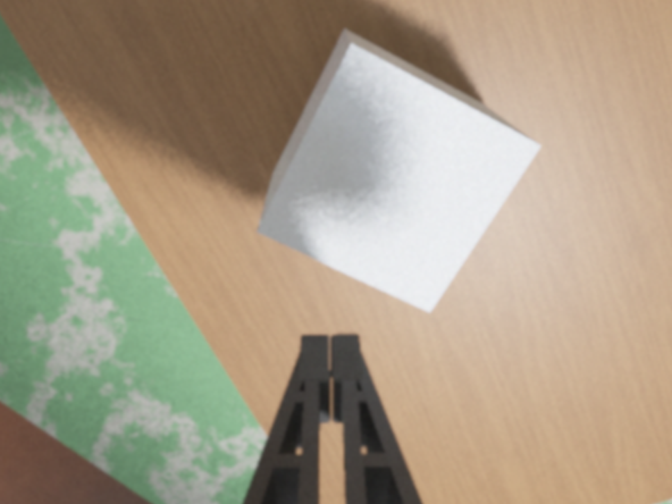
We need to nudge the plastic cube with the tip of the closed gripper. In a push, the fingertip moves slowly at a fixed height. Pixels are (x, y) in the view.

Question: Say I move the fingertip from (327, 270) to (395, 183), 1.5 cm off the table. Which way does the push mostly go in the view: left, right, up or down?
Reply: up

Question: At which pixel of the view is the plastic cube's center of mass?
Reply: (384, 161)

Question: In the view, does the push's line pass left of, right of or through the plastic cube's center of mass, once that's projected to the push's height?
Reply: Right of it

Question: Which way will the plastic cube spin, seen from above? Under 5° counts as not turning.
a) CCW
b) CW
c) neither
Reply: a
